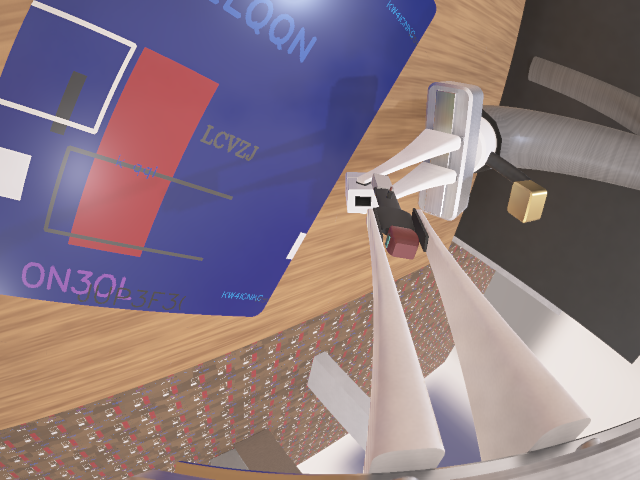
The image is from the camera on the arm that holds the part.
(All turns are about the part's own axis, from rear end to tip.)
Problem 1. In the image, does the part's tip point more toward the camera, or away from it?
Away
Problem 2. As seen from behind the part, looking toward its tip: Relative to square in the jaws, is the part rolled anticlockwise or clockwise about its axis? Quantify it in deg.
Clockwise, 10°
